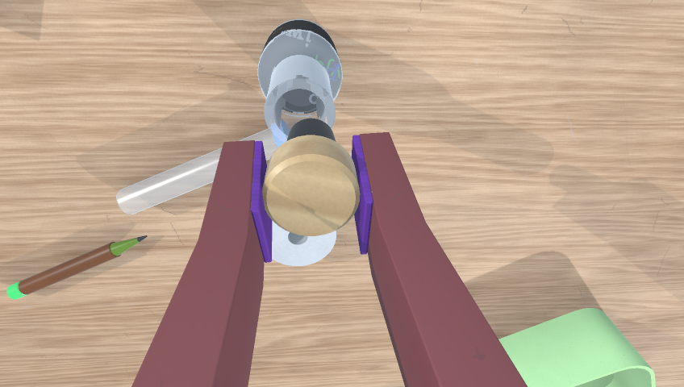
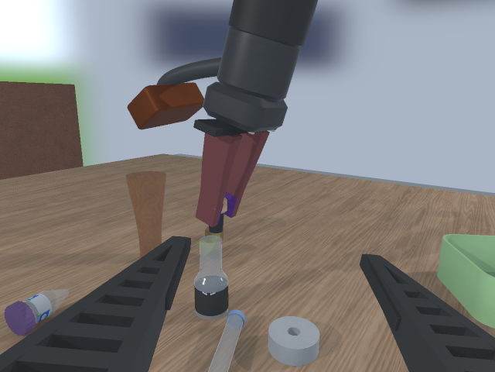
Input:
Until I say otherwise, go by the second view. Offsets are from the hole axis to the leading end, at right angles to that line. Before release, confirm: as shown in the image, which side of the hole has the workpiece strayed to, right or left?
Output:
Right
